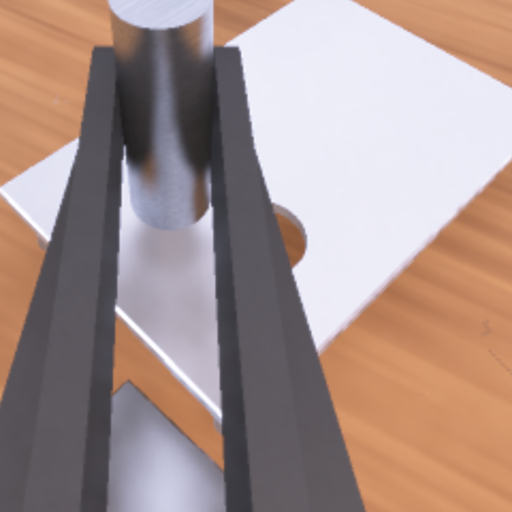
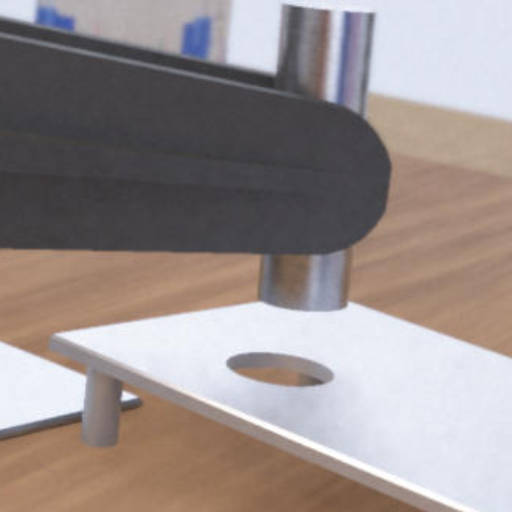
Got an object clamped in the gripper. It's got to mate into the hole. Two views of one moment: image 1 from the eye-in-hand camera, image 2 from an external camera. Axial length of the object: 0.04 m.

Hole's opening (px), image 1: (261, 236)
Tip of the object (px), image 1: (170, 195)
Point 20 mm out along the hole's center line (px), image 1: (272, 151)
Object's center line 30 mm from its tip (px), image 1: (163, 55)
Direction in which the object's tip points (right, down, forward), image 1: [0.03, 0.72, 0.70]
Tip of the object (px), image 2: (302, 300)
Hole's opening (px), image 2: (280, 368)
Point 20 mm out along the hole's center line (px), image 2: (299, 220)
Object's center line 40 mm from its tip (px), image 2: (329, 6)
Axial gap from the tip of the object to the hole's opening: 5.8 mm
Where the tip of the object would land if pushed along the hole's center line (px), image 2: (297, 340)
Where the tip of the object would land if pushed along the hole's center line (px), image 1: (170, 218)

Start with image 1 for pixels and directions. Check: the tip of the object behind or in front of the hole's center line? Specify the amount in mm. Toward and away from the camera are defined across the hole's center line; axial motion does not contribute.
Behind, 2.0 mm

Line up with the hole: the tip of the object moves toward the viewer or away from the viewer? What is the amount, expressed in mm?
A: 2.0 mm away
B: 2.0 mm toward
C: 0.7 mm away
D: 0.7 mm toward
B

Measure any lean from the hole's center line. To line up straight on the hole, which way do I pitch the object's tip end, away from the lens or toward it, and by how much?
Toward the lens, 2°
